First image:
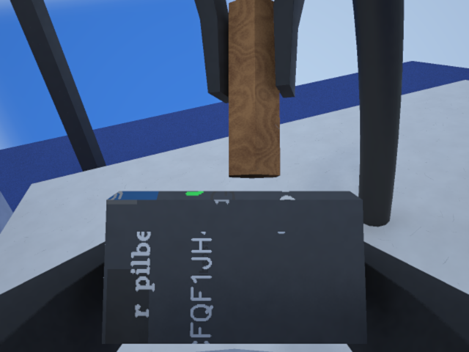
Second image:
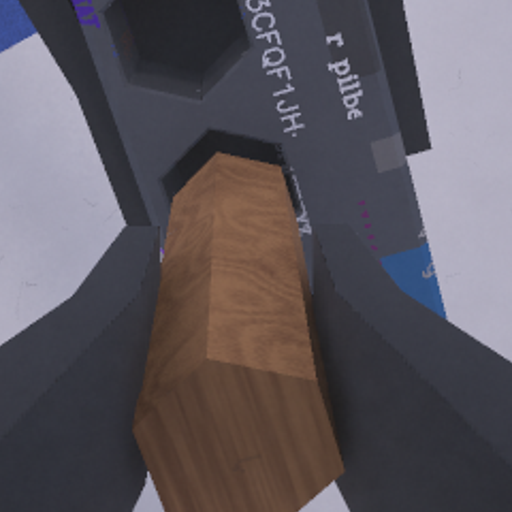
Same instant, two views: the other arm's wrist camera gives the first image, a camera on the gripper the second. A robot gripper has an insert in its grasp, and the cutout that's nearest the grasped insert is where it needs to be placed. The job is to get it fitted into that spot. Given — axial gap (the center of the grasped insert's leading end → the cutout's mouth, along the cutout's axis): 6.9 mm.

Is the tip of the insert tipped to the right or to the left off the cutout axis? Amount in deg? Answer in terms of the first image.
0°
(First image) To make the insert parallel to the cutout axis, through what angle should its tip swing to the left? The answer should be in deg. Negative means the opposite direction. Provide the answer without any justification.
0
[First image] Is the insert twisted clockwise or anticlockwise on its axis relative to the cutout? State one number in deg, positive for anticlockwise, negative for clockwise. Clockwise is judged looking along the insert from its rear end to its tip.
0
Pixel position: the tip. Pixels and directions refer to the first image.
(253, 176)
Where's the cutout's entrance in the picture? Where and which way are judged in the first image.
(255, 195)
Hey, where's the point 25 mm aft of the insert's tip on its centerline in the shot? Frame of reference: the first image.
(253, 108)
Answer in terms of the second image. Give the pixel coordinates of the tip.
(236, 210)
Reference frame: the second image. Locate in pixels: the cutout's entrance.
(230, 196)
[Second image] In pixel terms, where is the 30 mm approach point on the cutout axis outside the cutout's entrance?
(230, 272)
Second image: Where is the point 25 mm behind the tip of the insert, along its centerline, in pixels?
(237, 278)
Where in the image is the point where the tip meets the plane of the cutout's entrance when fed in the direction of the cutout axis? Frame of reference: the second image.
(235, 196)
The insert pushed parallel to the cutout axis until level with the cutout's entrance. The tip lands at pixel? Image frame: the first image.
(253, 195)
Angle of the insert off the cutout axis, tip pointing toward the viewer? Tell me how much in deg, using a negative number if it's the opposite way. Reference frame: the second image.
0
